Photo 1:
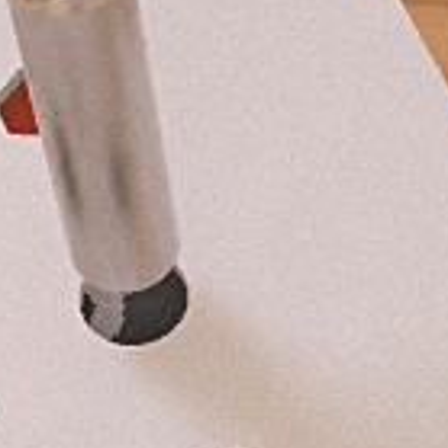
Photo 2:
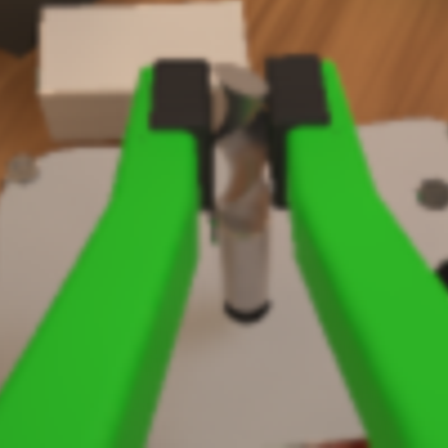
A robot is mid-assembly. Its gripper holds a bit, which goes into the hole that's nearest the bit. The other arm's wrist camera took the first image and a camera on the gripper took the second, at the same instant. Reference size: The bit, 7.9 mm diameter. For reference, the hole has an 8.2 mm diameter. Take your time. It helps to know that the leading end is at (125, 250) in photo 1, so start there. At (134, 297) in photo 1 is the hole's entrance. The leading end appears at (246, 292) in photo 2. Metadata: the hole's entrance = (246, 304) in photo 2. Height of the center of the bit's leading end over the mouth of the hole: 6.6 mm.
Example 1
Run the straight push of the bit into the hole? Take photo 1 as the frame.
Yes. It's lined up and straight, so push it straight in.
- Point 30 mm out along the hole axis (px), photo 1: (83, 57)
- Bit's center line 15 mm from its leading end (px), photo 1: (100, 130)
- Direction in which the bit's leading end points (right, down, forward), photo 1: [0.02, 0.32, 0.95]
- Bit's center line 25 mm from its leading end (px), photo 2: (244, 238)
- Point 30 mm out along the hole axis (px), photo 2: (243, 241)
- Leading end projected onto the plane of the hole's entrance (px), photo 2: (246, 305)
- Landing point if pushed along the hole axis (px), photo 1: (135, 296)
